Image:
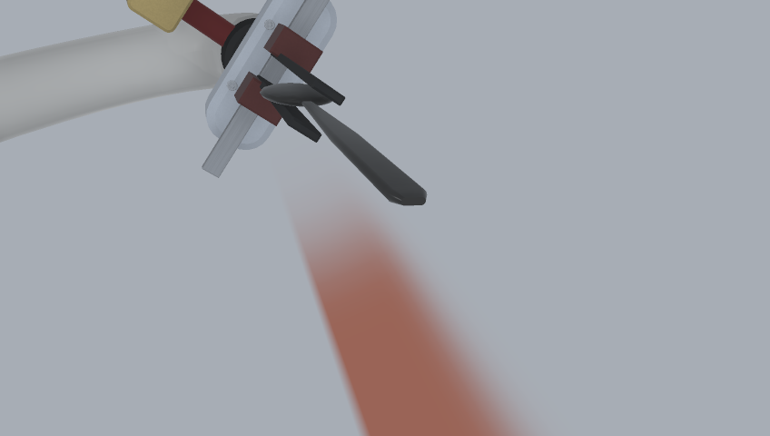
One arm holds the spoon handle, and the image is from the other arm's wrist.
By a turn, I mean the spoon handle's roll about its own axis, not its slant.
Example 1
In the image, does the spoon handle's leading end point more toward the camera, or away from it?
toward
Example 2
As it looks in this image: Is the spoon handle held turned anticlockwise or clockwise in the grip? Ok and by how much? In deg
anticlockwise, 32 degrees
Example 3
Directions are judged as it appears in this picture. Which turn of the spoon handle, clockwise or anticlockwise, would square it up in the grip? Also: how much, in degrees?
clockwise, 32 degrees
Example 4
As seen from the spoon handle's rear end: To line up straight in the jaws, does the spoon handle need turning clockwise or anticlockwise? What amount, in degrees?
anticlockwise, 32 degrees
